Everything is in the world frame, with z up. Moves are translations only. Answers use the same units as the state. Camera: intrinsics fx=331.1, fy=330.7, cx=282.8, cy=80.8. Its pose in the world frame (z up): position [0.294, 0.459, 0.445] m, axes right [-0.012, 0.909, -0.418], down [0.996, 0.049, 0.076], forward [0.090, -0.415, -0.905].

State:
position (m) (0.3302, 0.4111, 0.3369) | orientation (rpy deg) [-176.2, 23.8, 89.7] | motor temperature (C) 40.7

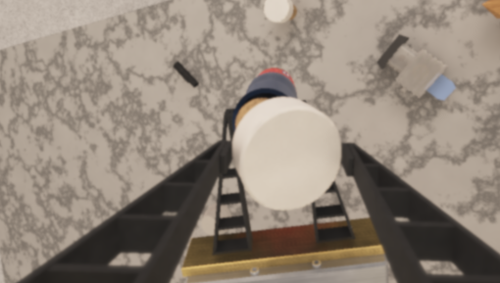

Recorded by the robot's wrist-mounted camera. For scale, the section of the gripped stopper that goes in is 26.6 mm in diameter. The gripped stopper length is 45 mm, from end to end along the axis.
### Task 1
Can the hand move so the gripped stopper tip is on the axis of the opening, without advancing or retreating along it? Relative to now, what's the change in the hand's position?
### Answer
(0.0005, 0.0019, -0.0009)
